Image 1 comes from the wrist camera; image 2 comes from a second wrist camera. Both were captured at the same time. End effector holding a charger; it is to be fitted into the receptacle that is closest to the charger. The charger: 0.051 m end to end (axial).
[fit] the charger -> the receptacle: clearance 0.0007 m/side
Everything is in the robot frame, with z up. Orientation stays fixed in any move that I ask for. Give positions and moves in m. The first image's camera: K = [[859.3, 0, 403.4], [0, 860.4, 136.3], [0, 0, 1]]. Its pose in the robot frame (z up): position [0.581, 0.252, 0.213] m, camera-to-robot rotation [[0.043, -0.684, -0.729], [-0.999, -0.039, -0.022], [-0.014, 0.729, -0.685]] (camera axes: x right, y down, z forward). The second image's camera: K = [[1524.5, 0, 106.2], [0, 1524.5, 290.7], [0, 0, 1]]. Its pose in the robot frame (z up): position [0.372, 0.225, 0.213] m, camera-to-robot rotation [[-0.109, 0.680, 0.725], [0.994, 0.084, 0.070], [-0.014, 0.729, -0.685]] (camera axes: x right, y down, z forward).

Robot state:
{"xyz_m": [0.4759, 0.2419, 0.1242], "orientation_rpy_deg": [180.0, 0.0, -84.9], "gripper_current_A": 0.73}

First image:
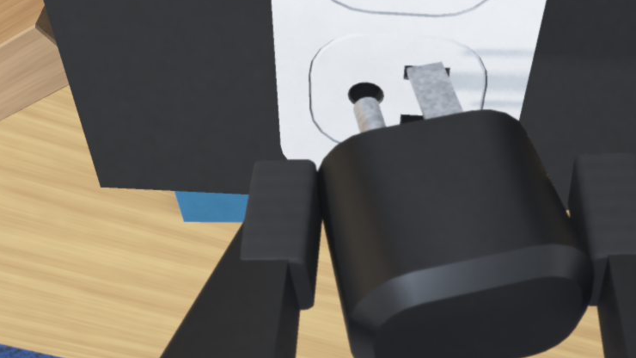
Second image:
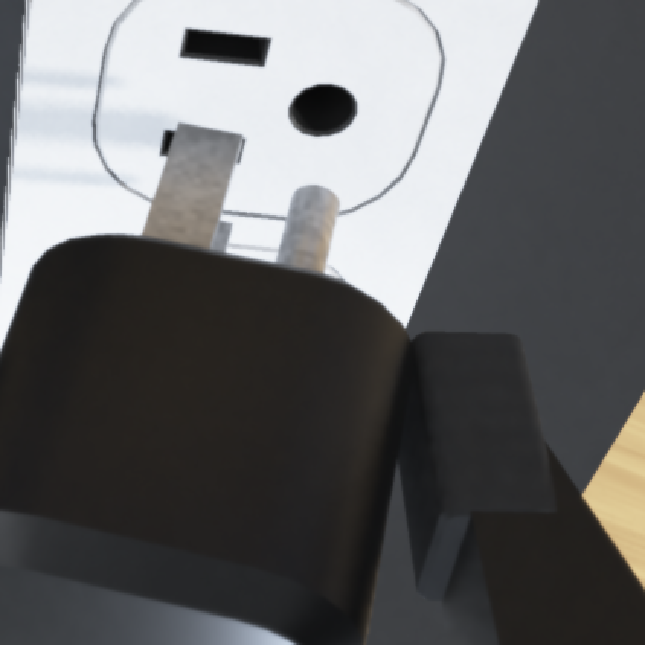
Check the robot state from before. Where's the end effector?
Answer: [0.4759, 0.2419, 0.1242]
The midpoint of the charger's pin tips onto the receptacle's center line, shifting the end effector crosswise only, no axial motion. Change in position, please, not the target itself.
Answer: [-0.0053, 0.0001, 0.0000]
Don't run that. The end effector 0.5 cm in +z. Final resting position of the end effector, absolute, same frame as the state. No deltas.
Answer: [0.4759, 0.2419, 0.1292]
